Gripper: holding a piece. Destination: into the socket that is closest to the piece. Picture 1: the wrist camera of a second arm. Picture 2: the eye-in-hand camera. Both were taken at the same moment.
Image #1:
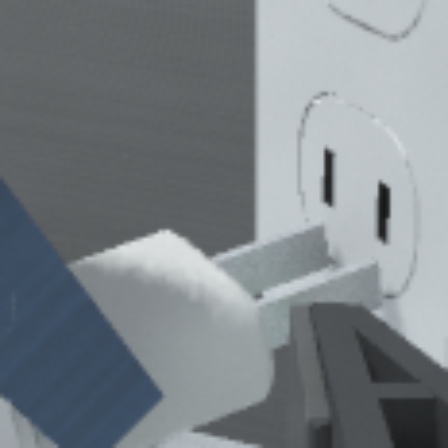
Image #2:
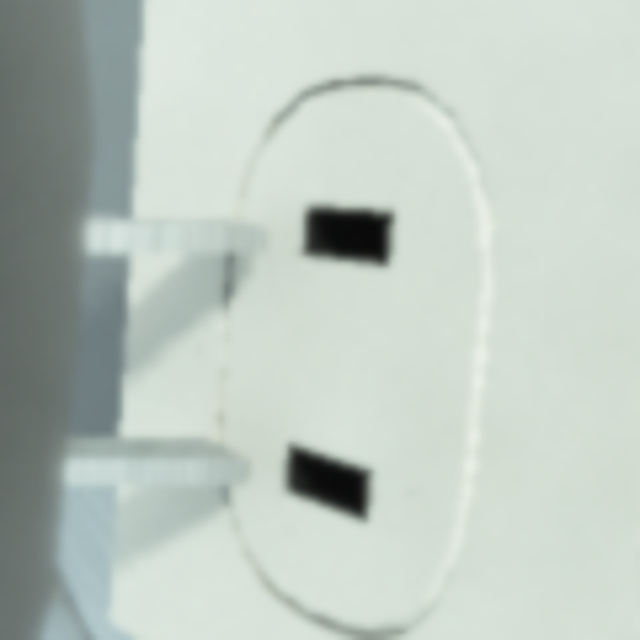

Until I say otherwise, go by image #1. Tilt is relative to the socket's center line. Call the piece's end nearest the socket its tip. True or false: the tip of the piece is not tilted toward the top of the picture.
False
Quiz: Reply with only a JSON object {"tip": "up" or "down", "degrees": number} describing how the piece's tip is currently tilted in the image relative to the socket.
{"tip": "up", "degrees": 7}
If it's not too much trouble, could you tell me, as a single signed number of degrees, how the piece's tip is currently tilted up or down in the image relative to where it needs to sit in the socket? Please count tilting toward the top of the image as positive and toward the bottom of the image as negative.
+7°
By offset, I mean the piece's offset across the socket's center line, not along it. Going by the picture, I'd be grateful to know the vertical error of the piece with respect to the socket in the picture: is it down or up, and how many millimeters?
Down, 8 mm
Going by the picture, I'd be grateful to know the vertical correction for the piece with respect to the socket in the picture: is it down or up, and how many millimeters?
Up, 8 mm
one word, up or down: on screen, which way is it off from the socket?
down
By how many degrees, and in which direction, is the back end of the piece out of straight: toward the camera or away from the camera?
4°, away from the camera
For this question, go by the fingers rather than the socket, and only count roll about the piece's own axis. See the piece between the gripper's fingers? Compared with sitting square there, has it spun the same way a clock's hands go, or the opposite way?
It has spun the same way as a clock's hands, by 11°.
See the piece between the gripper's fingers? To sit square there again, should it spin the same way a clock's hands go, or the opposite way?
It should spin the opposite way to a clock's hands, by 11°.
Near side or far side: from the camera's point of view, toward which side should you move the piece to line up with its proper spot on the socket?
Near side
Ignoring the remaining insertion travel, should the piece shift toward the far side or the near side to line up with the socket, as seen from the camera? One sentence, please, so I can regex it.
It should shift toward the near side.
